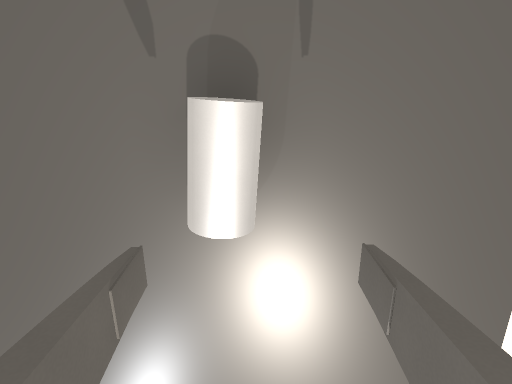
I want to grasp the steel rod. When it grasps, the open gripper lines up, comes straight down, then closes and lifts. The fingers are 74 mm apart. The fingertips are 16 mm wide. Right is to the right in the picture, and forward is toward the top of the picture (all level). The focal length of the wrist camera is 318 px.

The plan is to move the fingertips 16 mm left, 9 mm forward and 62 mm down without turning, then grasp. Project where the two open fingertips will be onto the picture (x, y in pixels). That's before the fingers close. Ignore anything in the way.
(150, 187) and (293, 186)

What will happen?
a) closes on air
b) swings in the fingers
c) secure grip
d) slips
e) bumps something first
d
